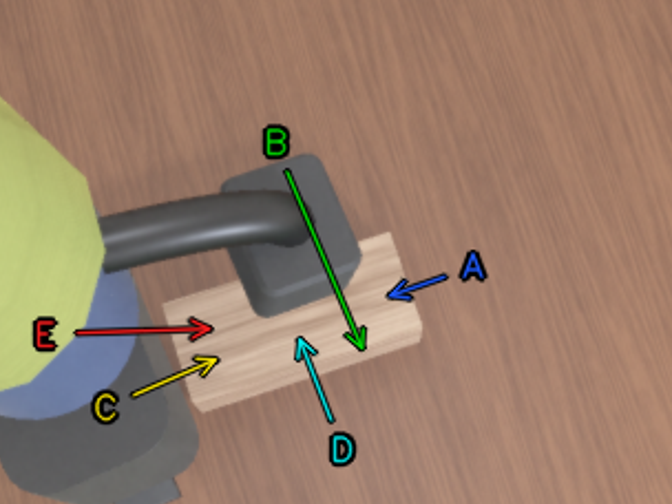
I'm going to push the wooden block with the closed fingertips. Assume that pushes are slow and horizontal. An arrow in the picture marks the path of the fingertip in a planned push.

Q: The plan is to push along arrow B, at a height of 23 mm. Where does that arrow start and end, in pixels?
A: From [286, 171] to [361, 348]

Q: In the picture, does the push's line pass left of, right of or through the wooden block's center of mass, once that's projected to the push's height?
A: Right of it

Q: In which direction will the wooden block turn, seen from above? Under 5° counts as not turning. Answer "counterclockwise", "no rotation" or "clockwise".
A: clockwise
